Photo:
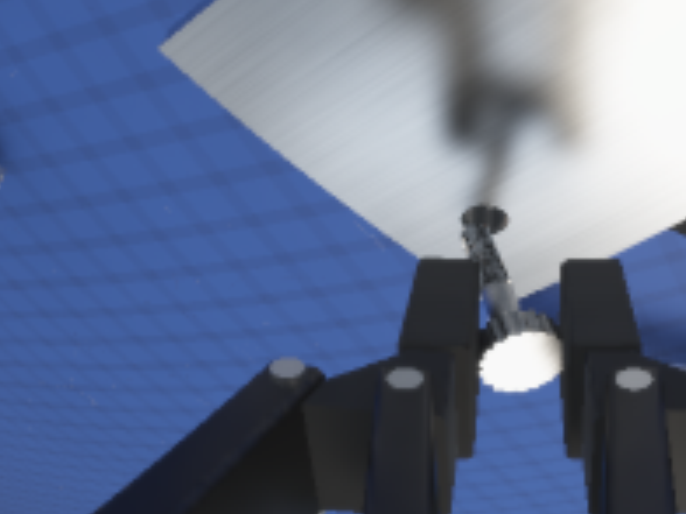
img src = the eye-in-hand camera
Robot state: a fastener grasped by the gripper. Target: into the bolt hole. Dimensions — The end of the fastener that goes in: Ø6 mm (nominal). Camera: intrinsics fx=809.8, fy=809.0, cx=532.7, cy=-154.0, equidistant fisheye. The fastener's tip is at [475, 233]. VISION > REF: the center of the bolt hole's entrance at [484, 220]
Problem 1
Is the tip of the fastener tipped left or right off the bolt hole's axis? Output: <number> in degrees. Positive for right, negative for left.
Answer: -14
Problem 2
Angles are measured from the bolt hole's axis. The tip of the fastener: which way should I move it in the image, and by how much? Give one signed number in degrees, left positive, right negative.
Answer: -14°
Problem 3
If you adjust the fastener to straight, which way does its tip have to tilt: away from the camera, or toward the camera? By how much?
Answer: Toward the camera, 13 degrees
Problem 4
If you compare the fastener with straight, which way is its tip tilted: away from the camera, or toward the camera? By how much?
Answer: Away from the camera, 13 degrees
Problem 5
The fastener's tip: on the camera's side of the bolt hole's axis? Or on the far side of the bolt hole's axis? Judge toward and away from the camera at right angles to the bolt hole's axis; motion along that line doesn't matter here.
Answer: Far side
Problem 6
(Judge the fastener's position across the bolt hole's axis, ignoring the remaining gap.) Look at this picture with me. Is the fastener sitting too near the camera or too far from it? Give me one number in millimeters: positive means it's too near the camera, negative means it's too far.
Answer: -3.0 mm
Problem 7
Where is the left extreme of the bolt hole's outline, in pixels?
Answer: [465, 219]
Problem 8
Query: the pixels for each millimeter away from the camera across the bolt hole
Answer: 3.3
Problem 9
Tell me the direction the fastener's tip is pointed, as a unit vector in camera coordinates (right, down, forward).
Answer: [-0.27, -0.19, 0.94]
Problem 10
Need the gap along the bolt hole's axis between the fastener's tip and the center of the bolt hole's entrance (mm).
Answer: 1.0
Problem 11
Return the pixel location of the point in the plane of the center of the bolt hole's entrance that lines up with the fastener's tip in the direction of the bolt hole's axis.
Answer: [475, 229]
